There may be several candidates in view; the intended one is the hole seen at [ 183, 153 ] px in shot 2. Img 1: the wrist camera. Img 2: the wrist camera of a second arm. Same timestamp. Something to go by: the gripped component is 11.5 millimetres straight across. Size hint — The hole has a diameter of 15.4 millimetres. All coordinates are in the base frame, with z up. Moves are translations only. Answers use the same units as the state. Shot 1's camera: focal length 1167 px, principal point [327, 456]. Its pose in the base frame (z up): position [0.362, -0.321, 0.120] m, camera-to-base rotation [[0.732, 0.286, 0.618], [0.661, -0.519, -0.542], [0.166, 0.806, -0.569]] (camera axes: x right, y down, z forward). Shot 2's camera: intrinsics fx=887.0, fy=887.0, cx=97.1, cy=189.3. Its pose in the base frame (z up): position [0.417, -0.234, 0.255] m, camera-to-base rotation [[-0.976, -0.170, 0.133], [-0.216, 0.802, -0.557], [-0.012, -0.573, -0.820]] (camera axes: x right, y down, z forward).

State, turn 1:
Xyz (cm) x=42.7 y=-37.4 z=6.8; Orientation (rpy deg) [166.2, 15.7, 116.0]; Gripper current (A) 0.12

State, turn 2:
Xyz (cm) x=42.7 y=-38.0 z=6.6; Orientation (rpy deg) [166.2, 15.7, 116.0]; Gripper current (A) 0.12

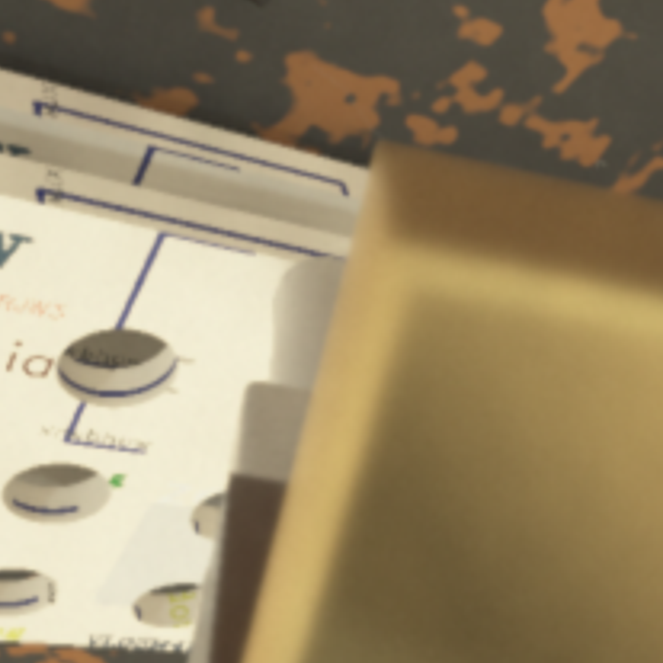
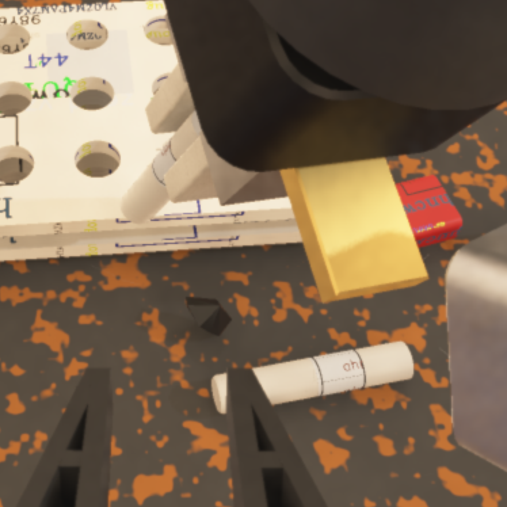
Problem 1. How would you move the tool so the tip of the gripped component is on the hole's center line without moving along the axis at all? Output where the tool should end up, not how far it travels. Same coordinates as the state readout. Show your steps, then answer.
Now at x=42.7 y=-38.0 z=6.6
Move by x=-1.1 y=-2.7 z=0.0
x: 42.7 - 1.1 = 41.6
y: -38.0 - 2.7 = -40.7
z: 6.6 + 0.0 = 6.6
=> x=41.6 y=-40.7 z=6.6
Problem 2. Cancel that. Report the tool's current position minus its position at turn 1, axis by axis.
x=0.0 y=-0.6 z=-0.2
